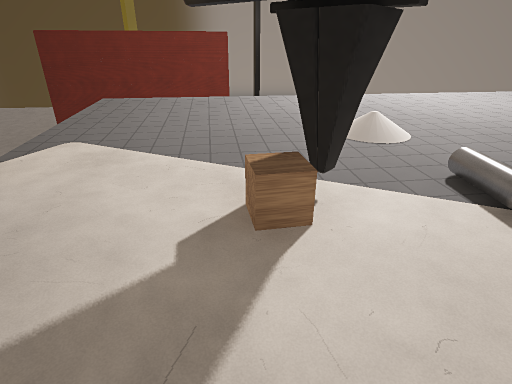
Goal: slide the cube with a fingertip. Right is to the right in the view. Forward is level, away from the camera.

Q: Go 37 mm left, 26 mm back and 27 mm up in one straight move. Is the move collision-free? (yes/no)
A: no
